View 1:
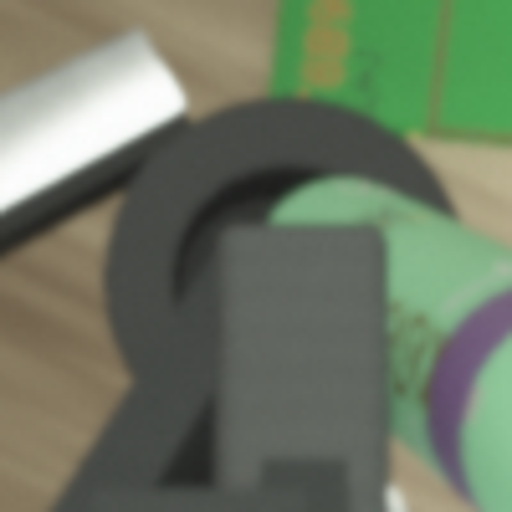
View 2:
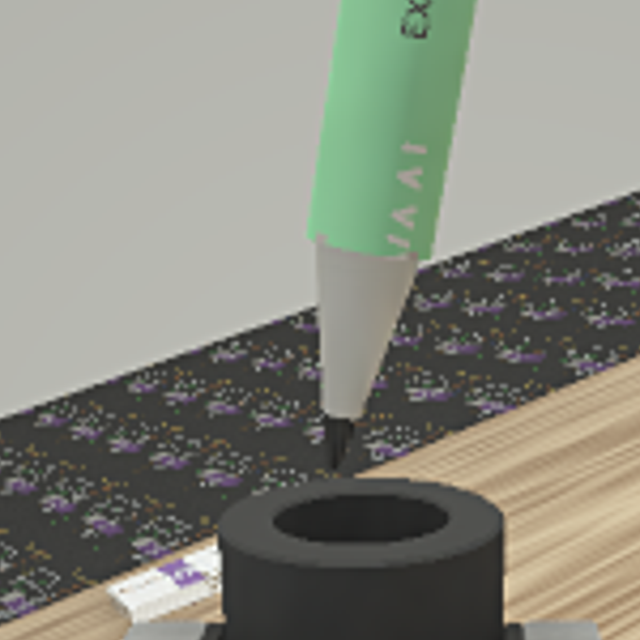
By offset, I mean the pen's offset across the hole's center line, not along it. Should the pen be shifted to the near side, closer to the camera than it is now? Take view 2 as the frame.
Yes
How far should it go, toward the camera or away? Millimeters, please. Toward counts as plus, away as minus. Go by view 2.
+2 mm
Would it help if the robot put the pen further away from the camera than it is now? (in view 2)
No
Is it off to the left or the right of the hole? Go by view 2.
left
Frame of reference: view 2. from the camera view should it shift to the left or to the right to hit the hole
to the right
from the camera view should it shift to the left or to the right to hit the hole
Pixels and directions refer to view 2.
to the right
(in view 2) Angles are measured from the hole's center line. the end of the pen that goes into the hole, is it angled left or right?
left
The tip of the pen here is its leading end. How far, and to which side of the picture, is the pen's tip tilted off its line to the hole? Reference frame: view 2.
11° to the left
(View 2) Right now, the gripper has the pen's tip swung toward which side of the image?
Left
